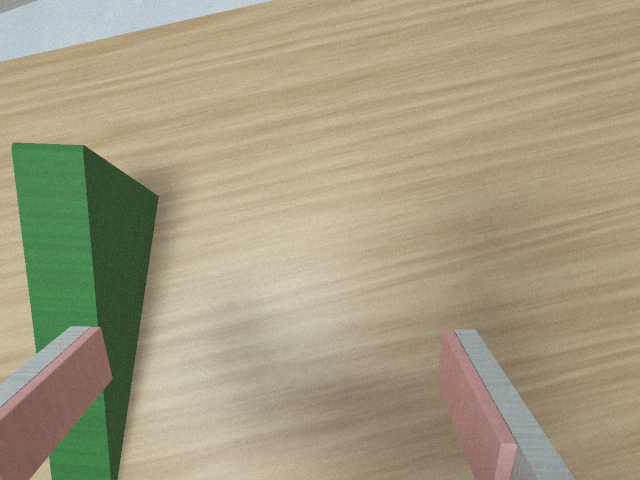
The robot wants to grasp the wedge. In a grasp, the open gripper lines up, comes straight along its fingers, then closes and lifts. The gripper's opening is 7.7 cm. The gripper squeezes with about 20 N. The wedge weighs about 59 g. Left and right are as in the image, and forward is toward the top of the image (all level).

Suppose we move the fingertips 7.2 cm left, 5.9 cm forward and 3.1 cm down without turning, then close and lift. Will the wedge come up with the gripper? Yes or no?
Yes
